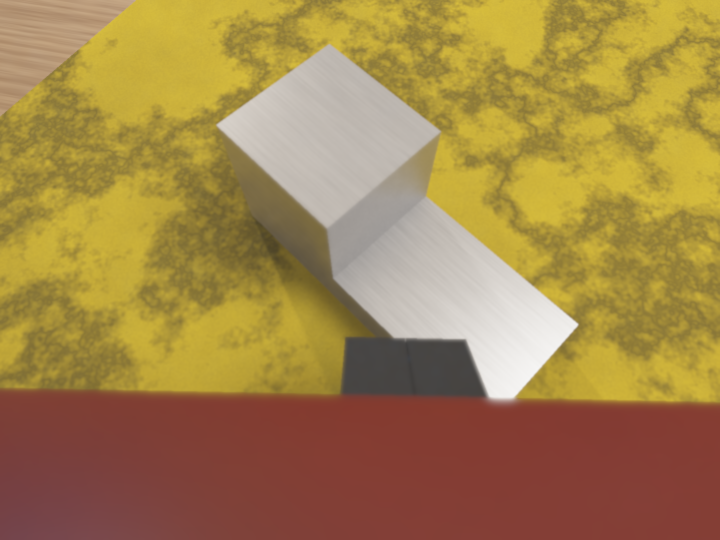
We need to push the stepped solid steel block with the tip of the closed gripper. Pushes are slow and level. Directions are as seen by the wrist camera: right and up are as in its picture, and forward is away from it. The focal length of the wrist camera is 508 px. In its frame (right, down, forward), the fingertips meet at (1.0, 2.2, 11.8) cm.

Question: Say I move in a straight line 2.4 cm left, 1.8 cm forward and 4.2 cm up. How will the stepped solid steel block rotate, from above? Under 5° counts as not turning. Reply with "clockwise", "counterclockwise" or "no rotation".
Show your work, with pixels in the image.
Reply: The push goes from (404, 363) to (310, 195).
In the image, it goes mostly up.
The center of mass is at (369, 221). Projected to the push's height, it's at (371, 191).
The push's line passes left of the center of mass.
Pushing up, left of the center of mass, turns it clockwise.
Answer: clockwise
